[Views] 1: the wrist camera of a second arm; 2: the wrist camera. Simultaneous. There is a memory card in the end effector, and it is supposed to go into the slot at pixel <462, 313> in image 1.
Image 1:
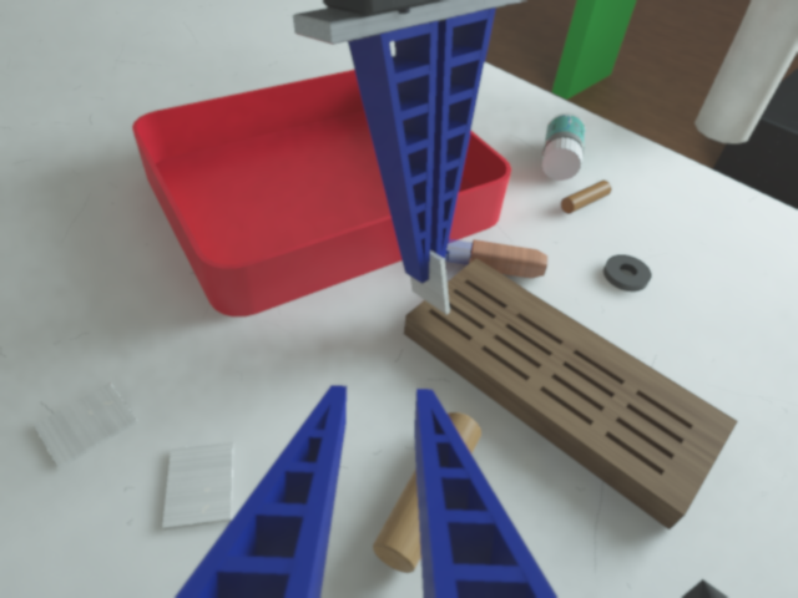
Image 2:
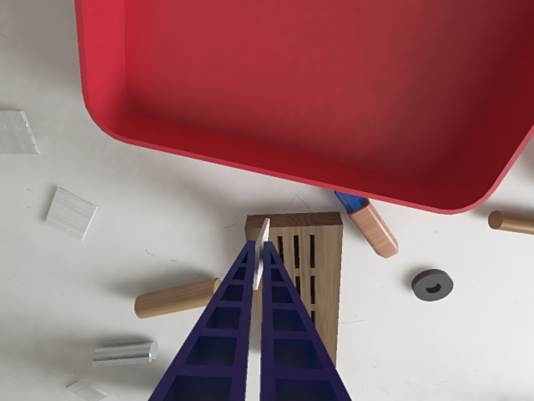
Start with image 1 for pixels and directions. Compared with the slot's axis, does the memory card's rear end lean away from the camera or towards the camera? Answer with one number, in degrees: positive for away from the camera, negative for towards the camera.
2.4

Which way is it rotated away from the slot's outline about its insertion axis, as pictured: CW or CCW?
CW

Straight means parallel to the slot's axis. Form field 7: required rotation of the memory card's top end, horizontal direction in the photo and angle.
Right, 11.9°

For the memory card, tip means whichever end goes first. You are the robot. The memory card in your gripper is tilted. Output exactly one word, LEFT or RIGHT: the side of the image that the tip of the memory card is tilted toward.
RIGHT

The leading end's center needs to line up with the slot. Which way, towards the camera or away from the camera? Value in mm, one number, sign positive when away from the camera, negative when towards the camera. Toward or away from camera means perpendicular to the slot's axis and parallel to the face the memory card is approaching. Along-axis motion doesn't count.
-0.8

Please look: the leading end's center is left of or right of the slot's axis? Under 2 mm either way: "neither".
Left

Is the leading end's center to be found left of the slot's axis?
Yes
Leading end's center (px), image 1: (430, 301)
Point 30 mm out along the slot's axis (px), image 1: (472, 268)
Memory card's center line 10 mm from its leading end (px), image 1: (428, 286)
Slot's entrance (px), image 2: (280, 252)
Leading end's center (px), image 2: (266, 237)
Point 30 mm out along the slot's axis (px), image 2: (280, 291)
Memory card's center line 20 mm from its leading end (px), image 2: (260, 255)
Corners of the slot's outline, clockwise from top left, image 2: (277, 235), (282, 235), (284, 268), (279, 268)
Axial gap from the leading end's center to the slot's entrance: 3.3 mm
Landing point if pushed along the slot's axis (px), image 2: (266, 234)
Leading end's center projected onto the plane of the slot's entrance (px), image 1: (429, 306)

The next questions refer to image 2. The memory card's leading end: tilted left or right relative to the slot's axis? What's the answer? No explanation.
Right

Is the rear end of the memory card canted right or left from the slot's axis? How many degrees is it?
5.4 degrees left
